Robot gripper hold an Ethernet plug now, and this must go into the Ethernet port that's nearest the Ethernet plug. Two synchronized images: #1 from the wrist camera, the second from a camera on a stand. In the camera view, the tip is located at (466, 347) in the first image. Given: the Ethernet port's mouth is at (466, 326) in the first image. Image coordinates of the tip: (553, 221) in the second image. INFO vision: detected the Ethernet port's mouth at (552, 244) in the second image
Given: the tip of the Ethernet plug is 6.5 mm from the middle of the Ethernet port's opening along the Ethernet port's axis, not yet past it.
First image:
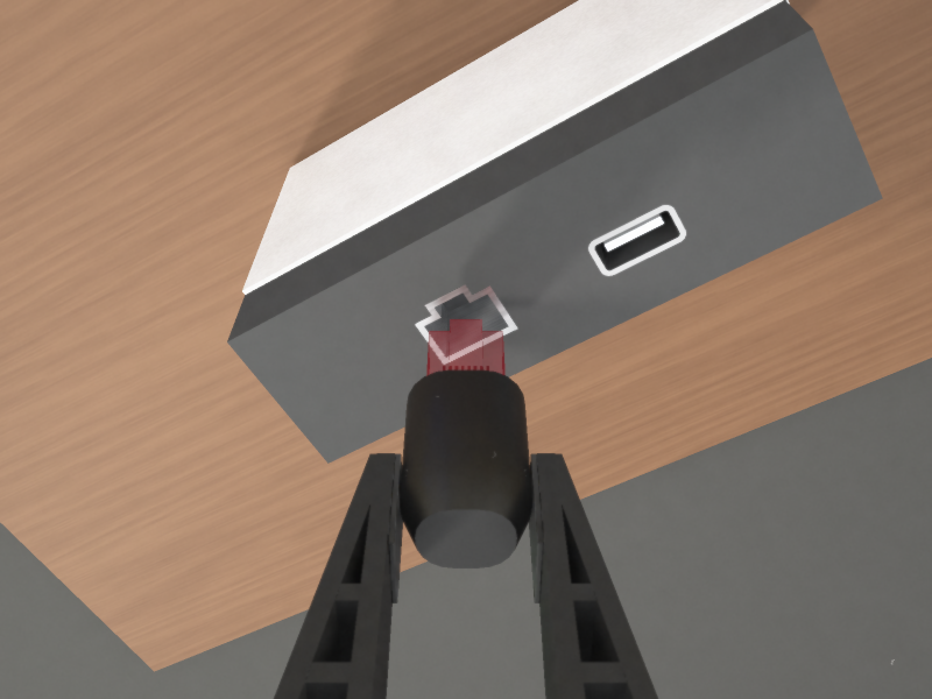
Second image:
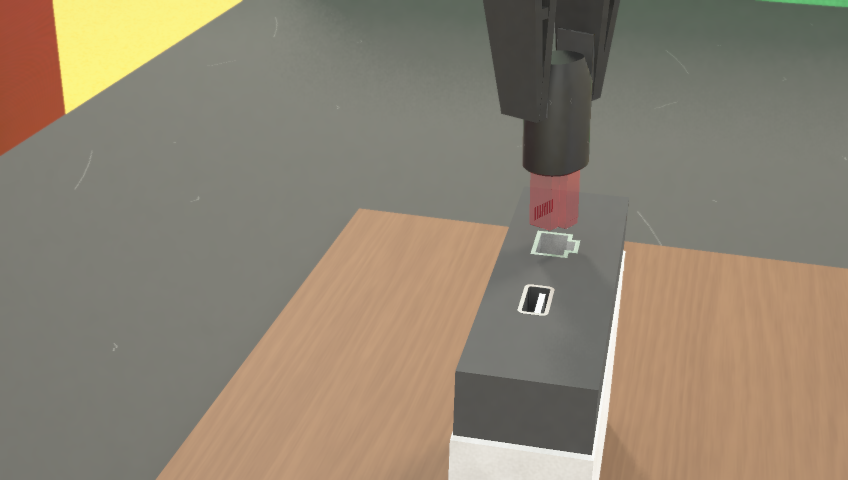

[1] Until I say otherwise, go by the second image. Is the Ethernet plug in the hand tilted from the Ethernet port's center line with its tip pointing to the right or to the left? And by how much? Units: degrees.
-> Right, 2°
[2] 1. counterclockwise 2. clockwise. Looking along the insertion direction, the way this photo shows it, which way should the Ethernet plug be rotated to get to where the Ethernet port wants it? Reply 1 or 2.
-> 1
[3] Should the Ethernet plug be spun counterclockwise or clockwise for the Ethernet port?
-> Counterclockwise
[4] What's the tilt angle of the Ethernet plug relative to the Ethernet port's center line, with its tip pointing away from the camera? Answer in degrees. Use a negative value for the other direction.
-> -1
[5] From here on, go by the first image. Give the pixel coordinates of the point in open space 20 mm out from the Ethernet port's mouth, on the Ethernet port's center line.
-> (465, 396)
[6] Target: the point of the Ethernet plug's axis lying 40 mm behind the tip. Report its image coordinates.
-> (466, 526)
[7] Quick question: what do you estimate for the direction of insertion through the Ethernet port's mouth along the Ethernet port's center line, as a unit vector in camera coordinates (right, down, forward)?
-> [0.01, -0.53, 0.84]
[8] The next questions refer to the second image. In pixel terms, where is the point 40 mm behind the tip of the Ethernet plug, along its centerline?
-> (558, 66)
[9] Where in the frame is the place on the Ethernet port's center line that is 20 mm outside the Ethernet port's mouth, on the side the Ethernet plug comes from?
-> (557, 171)
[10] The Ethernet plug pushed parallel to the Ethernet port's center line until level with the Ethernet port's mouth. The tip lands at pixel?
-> (552, 244)
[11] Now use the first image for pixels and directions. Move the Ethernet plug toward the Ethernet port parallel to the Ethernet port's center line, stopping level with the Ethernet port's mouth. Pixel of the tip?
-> (466, 326)
